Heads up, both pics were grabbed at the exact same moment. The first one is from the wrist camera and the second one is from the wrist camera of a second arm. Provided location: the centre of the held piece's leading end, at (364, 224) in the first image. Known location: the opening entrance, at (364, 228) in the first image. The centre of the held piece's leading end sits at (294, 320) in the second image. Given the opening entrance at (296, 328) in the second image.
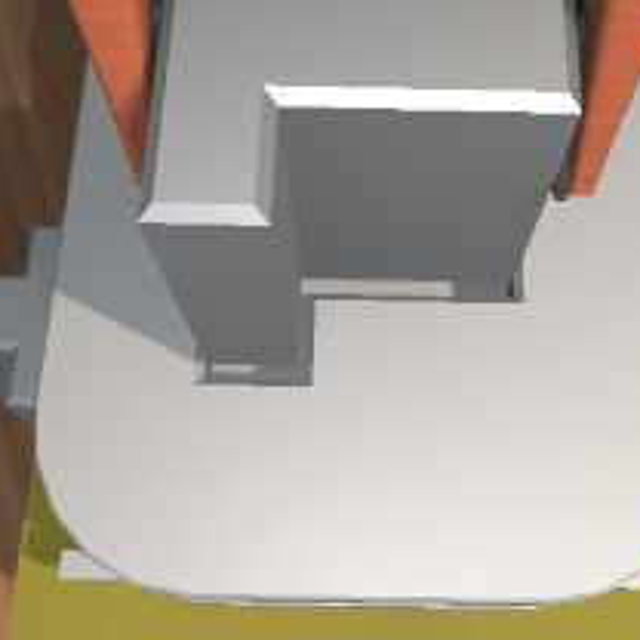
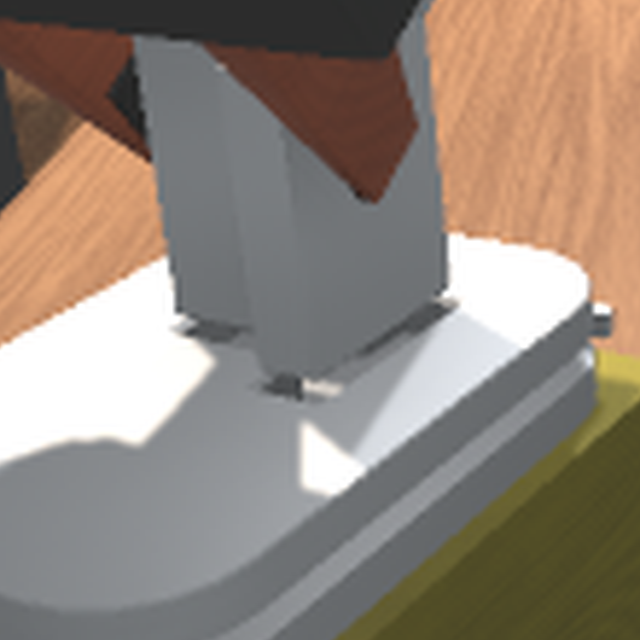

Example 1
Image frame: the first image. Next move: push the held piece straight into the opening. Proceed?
Yes. It's lined up and straight, so slide it straight in.
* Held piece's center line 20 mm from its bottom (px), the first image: (366, 156)
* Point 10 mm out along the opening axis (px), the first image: (365, 197)
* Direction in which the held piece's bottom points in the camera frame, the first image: [-0.03, 0.45, 0.89]
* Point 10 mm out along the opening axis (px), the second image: (288, 268)
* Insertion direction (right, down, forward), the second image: [0.08, 0.92, 0.37]
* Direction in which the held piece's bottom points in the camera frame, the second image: [0.08, 0.92, 0.37]
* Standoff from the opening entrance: 1.5 mm
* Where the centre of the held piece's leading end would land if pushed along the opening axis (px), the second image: (296, 328)
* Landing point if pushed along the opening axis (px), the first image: (364, 228)
